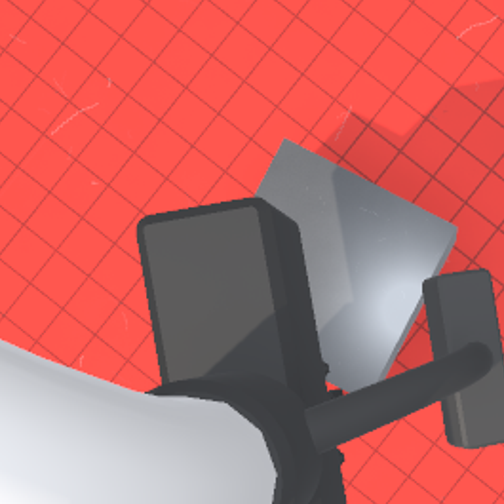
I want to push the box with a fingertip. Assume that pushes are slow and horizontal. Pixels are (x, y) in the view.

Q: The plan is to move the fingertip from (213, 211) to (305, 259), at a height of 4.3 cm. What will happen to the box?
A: It slides along with almost no turn.

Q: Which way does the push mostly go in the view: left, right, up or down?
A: right
